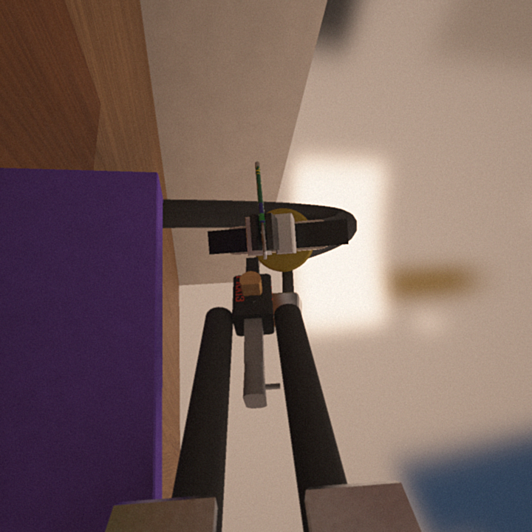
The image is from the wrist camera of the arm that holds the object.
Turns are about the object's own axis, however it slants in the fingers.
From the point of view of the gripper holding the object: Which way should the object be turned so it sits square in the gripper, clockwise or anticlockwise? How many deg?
4° clockwise
